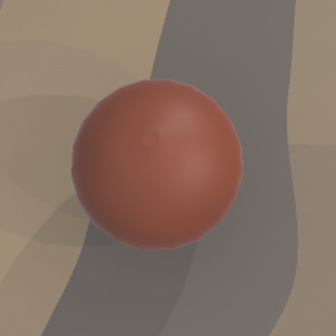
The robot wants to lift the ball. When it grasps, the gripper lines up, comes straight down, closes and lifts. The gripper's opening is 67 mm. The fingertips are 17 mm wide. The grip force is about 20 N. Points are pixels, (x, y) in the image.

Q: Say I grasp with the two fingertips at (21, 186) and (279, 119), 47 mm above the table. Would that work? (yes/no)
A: no
